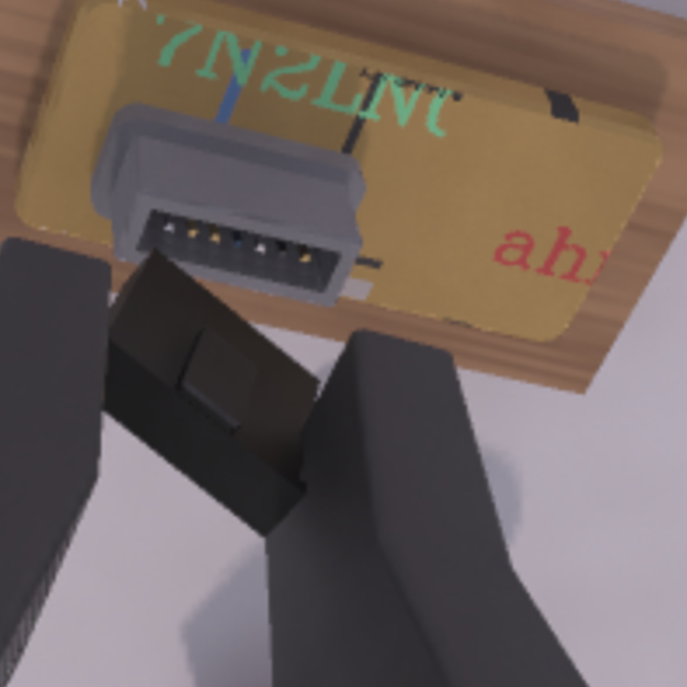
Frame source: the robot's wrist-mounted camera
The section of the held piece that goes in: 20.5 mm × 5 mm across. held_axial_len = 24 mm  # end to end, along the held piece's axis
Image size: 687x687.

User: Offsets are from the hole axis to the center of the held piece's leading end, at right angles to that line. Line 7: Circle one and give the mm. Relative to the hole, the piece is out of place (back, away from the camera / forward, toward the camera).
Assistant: Forward, toward the camera, 1.0 mm

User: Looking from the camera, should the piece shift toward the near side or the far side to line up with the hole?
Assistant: Far side

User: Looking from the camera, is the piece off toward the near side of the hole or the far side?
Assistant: Near side

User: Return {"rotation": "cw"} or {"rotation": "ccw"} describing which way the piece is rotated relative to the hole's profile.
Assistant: {"rotation": "cw"}

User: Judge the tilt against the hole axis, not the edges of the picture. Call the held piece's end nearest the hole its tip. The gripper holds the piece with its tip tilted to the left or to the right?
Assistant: The tip is tilted to the right.

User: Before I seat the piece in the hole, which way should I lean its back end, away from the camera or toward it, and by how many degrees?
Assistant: Away from the camera, by 19 degrees.

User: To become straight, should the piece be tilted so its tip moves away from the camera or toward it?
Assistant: It should be tilted so its tip moves toward the camera.

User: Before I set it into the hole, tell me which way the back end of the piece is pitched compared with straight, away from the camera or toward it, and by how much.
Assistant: Toward the camera by 19°

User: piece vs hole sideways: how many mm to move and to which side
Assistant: 3.0 mm, right

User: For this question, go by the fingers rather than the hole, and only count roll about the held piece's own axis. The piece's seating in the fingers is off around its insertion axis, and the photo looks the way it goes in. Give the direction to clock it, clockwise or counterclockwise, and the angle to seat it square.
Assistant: counterclockwise, 20°

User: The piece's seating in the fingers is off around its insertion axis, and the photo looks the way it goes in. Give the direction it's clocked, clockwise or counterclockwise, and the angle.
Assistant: clockwise, 20°

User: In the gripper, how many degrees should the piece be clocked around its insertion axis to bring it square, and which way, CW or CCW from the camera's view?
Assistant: 20° CCW
